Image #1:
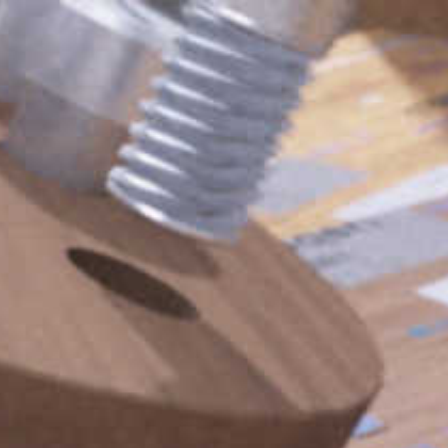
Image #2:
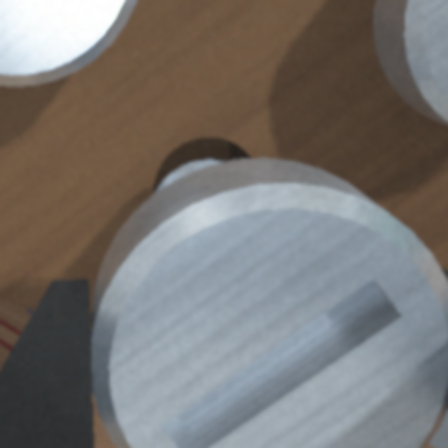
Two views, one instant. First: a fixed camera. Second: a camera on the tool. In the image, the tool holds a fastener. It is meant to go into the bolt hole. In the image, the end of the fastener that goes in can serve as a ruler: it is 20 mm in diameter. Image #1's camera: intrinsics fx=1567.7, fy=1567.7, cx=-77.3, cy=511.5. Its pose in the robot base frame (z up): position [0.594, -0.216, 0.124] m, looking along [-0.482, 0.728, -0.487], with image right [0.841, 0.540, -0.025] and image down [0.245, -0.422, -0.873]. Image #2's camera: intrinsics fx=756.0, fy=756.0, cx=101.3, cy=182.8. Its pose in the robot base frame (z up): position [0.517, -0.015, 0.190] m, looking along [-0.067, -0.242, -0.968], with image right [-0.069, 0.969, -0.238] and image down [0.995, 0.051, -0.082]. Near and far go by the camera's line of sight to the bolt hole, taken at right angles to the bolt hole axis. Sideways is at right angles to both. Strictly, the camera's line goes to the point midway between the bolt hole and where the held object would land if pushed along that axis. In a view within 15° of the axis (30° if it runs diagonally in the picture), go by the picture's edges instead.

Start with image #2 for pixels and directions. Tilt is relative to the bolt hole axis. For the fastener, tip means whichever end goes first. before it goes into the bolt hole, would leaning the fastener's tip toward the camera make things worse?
no

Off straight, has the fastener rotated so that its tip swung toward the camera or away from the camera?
Away from the camera

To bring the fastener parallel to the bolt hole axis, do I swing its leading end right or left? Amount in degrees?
left, 1°

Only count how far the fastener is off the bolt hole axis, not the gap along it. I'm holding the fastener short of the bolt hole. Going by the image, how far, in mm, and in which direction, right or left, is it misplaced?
2.4 mm, left

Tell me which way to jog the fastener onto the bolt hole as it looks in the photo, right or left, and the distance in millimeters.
Right, 2.4 millimeters
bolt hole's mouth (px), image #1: (133, 283)
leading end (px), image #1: (170, 216)
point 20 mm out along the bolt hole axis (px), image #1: (201, 149)
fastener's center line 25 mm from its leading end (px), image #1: (253, 35)
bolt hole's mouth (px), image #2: (207, 190)
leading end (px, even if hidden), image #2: (204, 212)
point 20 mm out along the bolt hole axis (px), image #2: (227, 223)
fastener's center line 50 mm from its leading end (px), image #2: (259, 331)
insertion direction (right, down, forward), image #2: [-0.03, -0.26, 0.96]
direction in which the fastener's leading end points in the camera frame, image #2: [0.01, -0.23, 0.97]
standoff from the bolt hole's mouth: 10.8 mm
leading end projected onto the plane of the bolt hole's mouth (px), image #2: (195, 195)
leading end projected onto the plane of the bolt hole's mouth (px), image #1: (134, 288)
